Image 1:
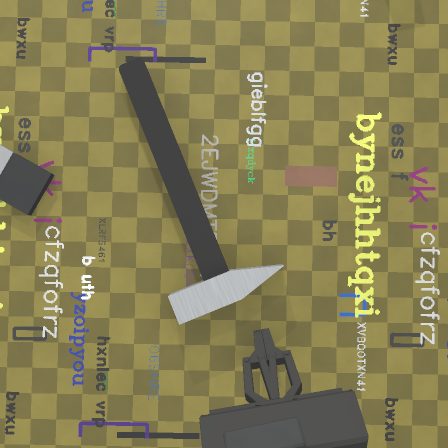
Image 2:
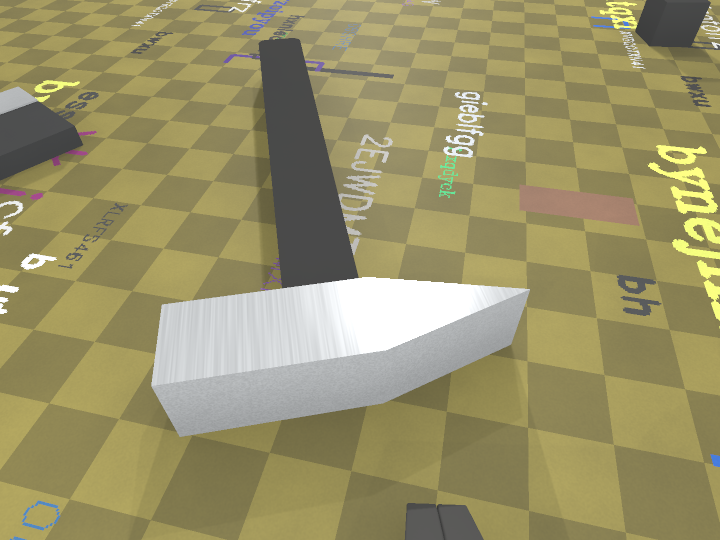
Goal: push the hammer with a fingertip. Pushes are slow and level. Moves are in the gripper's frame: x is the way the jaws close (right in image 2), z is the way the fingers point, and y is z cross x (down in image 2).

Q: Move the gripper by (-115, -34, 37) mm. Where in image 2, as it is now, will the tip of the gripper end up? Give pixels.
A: (97, 360)

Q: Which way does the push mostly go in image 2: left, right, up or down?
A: left

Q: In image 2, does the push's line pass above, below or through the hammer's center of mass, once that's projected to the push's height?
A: Below it

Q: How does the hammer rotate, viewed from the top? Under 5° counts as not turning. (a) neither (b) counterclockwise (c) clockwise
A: c
